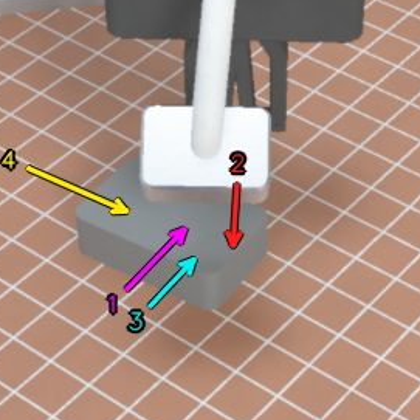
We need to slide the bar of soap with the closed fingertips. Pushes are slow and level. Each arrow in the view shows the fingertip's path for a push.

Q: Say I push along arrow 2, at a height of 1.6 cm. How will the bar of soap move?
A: It slides, and turns clockwise by about 35° (seen from above).
